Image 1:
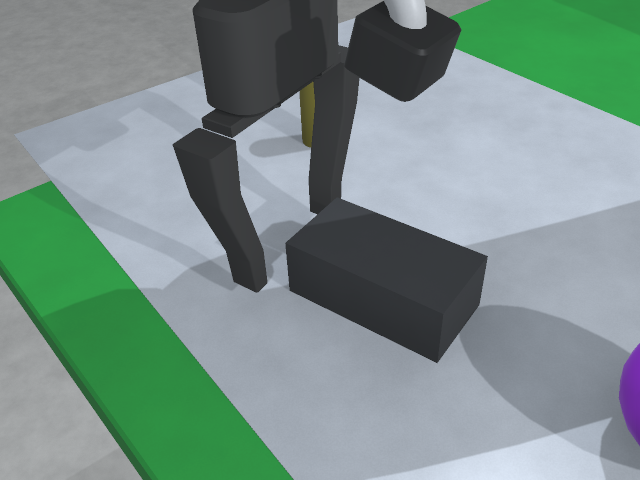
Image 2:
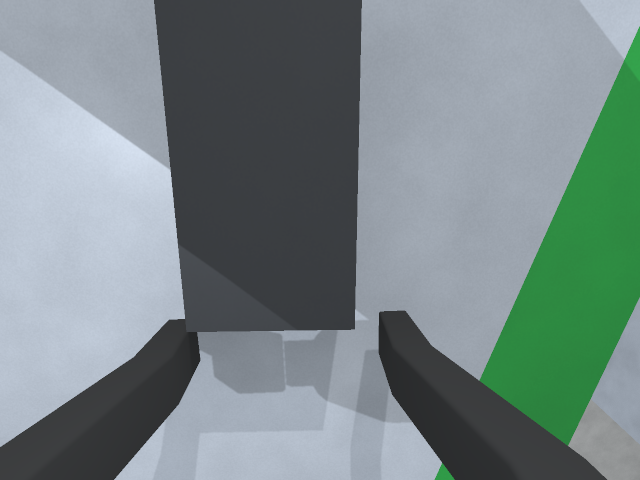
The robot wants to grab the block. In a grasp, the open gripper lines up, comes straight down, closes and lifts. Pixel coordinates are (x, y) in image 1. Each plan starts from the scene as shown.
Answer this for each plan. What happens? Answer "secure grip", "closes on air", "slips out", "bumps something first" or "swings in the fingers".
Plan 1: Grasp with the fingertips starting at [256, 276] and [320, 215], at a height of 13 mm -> closes on air
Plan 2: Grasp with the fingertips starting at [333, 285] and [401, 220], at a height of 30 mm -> secure grip
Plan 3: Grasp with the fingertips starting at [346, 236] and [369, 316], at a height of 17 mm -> bumps something first
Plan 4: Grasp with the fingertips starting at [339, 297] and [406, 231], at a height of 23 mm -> secure grip
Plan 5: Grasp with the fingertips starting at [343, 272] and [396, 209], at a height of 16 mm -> bumps something first
